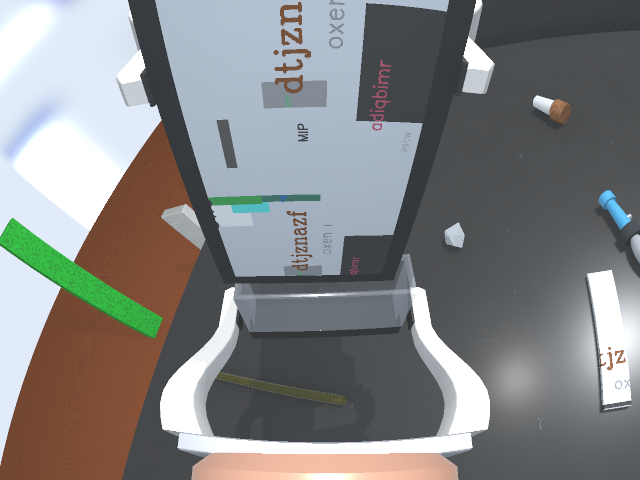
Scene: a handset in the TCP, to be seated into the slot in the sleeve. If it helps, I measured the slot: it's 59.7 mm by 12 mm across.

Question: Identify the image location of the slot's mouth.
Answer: (325, 276)
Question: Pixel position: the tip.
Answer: (308, 270)
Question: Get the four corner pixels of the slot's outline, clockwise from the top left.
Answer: (243, 264), (405, 258), (410, 287), (240, 292)
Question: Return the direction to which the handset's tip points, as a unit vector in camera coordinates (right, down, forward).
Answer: [-0.01, 0.59, 0.80]
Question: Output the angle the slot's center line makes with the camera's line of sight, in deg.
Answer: 31°
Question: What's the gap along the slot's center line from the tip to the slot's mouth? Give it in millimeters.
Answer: 5 mm
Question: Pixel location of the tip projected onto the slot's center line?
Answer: (325, 269)
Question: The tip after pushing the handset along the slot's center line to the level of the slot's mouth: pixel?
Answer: (309, 277)
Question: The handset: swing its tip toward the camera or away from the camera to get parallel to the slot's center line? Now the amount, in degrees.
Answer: 0°
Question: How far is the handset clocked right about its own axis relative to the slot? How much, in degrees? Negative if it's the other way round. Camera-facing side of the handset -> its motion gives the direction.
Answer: 0
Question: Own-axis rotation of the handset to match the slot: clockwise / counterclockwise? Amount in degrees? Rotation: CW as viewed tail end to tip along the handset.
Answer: 0°
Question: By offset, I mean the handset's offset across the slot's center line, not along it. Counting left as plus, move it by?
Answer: -6 mm
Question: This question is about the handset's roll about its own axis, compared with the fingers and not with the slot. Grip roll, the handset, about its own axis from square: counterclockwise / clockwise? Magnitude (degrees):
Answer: 0°
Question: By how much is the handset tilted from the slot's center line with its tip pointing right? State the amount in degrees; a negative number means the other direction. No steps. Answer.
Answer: -1
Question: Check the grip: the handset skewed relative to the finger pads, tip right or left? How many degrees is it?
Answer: Left, 1°
